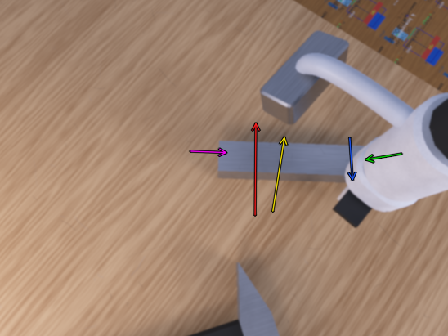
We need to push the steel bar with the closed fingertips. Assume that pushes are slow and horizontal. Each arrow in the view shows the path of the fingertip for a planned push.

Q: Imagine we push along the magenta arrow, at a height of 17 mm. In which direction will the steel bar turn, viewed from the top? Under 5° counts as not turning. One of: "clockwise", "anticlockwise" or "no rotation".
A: no rotation
